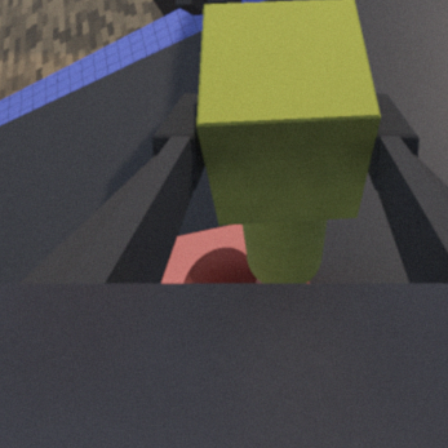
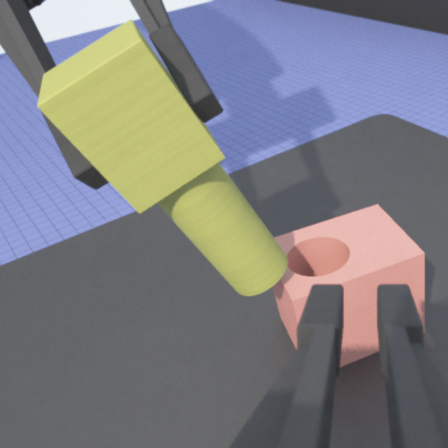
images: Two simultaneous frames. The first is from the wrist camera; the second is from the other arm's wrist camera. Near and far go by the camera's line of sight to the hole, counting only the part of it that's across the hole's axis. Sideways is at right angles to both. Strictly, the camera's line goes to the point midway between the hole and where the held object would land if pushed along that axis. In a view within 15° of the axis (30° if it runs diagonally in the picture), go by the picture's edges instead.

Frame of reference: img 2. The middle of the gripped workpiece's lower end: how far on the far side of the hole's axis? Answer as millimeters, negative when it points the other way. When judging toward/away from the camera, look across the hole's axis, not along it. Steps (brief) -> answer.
Img 2: tip at [260, 271], hole at [317, 255]
Img 1: tip at [284, 251], hole at [218, 286]
Let g be the gap along the axis, d the offset away from img 2's camera, and s the offset to the right in img 2
s ≈ -28.8 mm
In img 2 it looks -2.8 mm out along the axis: 0.8 g + 0.6 d + 0.04 s = -2.8
In img 1 it looks -24.8 mm across the axis (down is positive): 0.85 d + 0.52 s = -24.8
Solving: g = 6.6 mm, d = -11.6 mm
Answer: -11.6
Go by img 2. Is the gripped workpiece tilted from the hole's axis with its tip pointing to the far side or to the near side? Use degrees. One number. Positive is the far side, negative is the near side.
2
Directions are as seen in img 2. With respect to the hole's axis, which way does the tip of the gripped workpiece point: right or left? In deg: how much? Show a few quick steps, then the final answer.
Tip at [260, 271]
50 mm back along its center line: [196, 192]
If it were straight, that would be at [234, 177]
The difference has a component of 40.2 px left
At about 2.52 px/mm, that's 40.2 / 2.52 = 16.0 mm
Its back end leans asin(16.0 / 50) = 19° that way, so its tip points right
Answer: 19° right
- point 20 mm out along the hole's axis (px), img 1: [195, 268]
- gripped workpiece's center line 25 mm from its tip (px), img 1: [284, 222]
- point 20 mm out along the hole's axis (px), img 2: [312, 222]
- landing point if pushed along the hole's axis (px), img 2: [263, 282]
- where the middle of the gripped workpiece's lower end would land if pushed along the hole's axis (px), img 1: [289, 258]
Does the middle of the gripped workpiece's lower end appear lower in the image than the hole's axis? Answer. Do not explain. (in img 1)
no
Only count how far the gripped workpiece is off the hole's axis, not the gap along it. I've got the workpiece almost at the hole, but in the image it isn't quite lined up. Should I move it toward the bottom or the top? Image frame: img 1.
bottom
